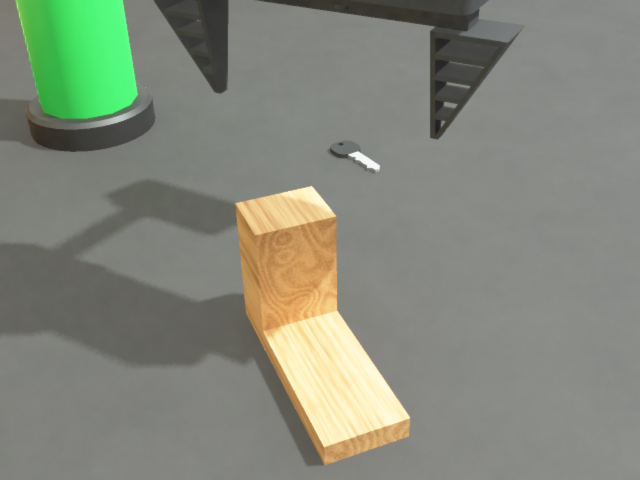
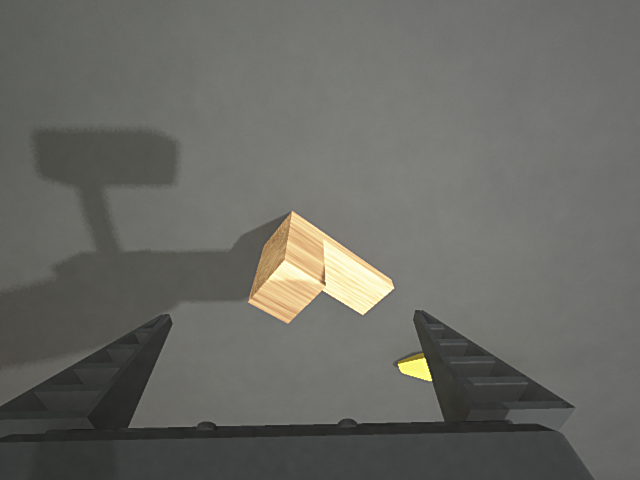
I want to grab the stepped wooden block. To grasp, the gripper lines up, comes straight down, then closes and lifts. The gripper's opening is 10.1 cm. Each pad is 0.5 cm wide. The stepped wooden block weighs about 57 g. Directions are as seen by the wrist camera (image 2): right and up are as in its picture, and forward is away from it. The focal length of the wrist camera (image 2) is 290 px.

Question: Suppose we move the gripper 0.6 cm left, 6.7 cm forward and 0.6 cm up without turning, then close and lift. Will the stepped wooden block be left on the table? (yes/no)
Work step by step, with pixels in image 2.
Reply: Open fingertips: (215, 282) and (371, 279)
Their height above the table: 4.1 cm
Way in: clear.
The fingers overlap it by 2.2 cm from their tips.
Width at the pads: 3.9 cm
Once gripped, the pads press on it about 10° from head-on.
Weight: about 57 g
Center of mass: (308, 267), 1.6 cm horizontally from the middle of where it's gripped
The pads can hold that.
Answer: no

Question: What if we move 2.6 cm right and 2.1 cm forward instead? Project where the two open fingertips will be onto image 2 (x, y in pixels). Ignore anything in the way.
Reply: (246, 307) and (452, 304)

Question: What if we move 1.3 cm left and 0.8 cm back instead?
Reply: (127, 324) and (387, 320)
